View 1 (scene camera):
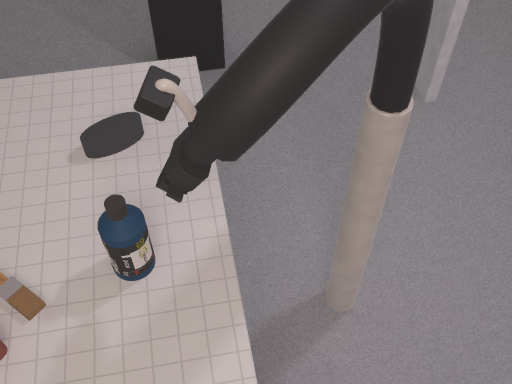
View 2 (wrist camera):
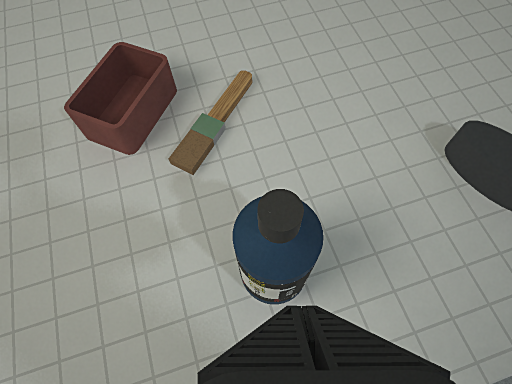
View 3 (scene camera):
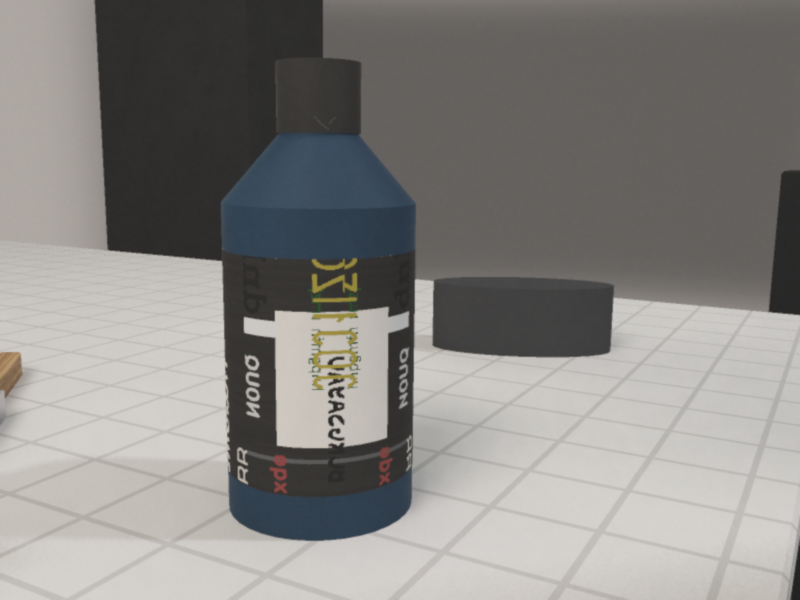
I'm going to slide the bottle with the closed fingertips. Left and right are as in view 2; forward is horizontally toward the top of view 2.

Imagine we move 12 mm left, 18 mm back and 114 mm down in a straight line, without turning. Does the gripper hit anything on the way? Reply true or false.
false
